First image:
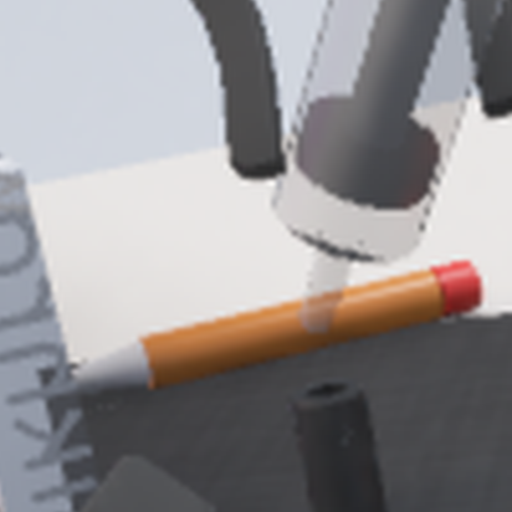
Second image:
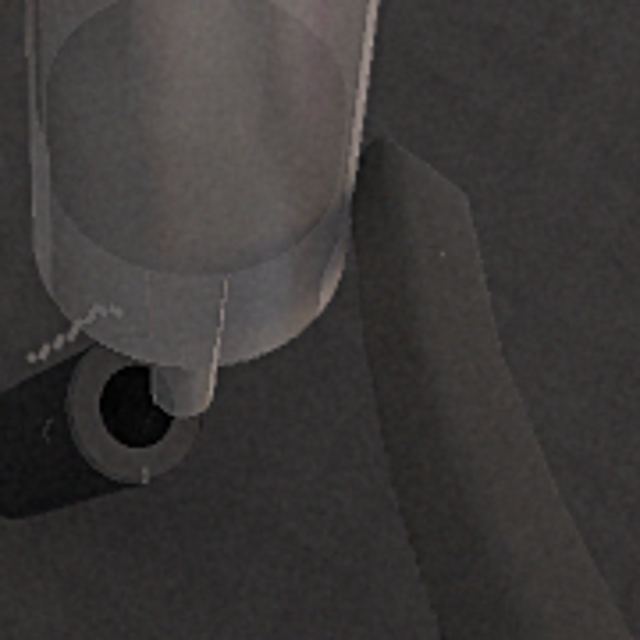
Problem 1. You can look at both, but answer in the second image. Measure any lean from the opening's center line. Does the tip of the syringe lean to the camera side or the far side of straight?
It leans to the far side, by 6.9°.
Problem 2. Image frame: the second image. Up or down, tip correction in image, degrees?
Up 30.8°
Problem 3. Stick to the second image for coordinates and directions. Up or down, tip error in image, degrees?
Down 30.8°
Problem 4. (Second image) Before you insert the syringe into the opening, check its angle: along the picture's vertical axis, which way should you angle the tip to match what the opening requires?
Up
